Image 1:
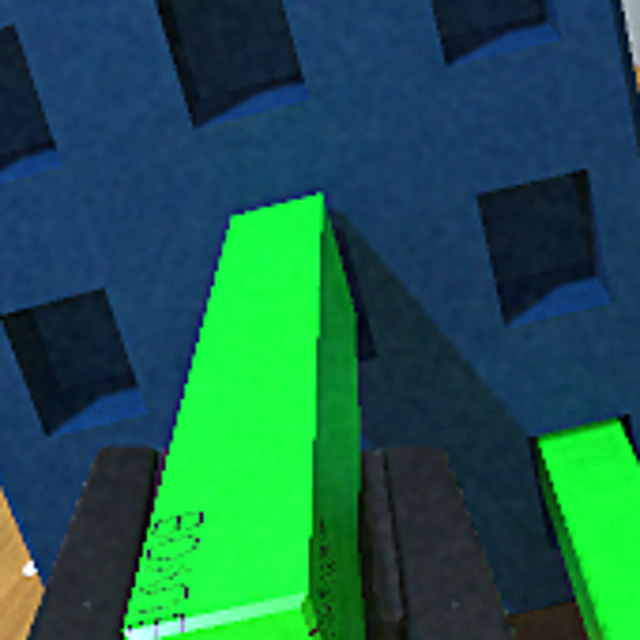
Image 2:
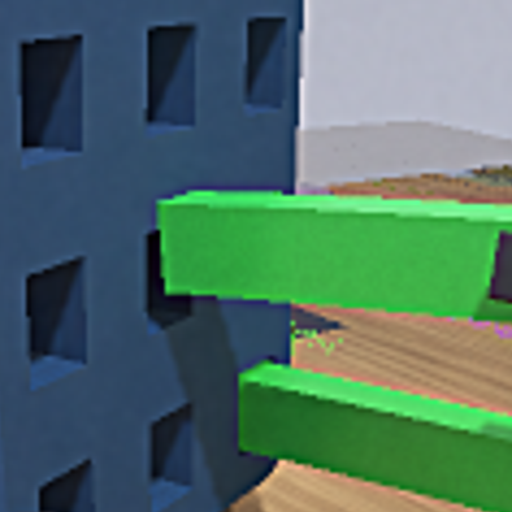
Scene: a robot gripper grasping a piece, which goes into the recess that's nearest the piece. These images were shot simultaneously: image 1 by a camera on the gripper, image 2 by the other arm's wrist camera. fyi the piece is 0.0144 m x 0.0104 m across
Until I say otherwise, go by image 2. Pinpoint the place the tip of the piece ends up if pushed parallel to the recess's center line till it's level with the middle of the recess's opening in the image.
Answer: (170, 239)
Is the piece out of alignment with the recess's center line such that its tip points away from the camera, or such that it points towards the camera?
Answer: Away
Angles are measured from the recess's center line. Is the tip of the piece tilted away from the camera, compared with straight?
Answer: Yes
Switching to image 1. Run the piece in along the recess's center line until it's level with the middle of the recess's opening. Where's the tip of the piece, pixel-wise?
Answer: (294, 258)
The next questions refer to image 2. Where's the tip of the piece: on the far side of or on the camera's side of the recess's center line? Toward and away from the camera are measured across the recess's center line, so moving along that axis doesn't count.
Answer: Camera's side
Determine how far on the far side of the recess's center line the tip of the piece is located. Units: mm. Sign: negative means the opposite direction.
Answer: -1.8
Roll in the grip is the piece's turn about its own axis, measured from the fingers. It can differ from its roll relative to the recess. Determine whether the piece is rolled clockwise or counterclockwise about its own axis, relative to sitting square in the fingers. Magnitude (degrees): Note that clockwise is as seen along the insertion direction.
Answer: 16° counterclockwise
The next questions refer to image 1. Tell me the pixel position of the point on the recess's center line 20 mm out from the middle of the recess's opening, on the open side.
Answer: (310, 384)
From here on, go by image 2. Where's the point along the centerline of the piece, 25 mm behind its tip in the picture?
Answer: (311, 248)
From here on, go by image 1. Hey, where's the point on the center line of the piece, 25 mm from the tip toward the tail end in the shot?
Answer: (287, 338)
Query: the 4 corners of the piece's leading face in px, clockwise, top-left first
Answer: (238, 218), (318, 197), (349, 307), (270, 326)
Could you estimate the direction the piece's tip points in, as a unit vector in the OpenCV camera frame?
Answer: [0.04, -0.41, 0.91]
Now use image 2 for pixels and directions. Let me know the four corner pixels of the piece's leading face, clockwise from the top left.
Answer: (156, 206), (191, 195), (197, 273), (164, 287)
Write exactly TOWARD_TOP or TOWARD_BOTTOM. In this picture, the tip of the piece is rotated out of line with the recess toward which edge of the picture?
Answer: TOWARD_BOTTOM
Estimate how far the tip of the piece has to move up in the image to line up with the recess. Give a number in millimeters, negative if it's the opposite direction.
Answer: -6.0
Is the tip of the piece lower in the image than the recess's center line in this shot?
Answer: No
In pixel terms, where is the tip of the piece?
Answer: (177, 240)
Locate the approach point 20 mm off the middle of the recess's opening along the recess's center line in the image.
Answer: (275, 295)
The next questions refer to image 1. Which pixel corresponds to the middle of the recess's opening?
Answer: (306, 306)
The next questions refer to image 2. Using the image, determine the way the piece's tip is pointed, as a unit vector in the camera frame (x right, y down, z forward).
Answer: [-0.90, -0.16, 0.40]
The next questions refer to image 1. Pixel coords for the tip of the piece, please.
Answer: (294, 263)
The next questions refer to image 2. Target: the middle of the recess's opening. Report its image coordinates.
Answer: (169, 276)
